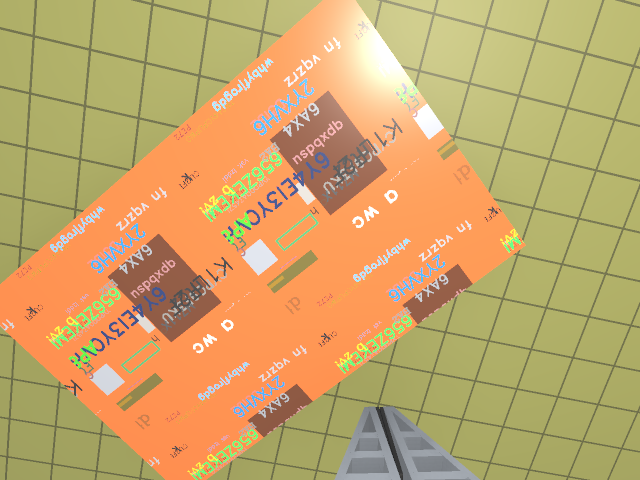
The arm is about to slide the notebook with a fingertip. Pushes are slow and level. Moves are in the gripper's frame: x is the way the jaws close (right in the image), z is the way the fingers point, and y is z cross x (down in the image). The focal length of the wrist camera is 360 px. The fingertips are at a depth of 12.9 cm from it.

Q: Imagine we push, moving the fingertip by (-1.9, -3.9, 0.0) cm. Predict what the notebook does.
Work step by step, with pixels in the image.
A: The push goes from (378, 415) to (326, 314).
In the image, it goes mostly up.
The center of mass is at (255, 269).
The push's line passes right of the center of mass.
Pushing up, right of the center of mass, turns it counterclockwise.
Answer: It slides, and turns counterclockwise by about 5° (seen from above).

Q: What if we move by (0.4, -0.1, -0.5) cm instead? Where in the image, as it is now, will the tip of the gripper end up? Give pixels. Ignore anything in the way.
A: (392, 424)

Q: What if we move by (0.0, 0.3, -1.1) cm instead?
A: (384, 446)

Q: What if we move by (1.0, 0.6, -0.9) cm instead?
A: (413, 448)
